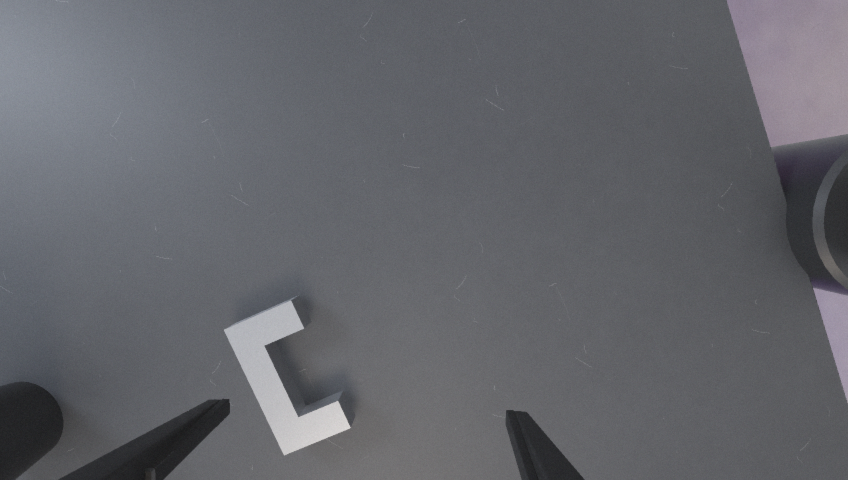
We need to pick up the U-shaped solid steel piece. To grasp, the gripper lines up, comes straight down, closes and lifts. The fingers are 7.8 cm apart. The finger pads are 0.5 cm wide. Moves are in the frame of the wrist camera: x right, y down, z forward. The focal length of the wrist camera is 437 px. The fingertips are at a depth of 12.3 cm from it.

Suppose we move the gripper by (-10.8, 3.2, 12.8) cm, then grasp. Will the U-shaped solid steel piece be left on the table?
Yes

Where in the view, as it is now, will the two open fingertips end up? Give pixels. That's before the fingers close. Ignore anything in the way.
(140, 377) and (274, 382)

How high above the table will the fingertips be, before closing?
0.5 cm

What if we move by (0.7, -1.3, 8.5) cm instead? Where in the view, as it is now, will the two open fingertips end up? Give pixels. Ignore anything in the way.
(324, 312) and (487, 317)

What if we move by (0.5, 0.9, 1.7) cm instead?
(269, 413) and (511, 423)

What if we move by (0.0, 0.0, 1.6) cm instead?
(252, 387) and (496, 396)

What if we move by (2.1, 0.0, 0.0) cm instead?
(302, 405) and (579, 416)
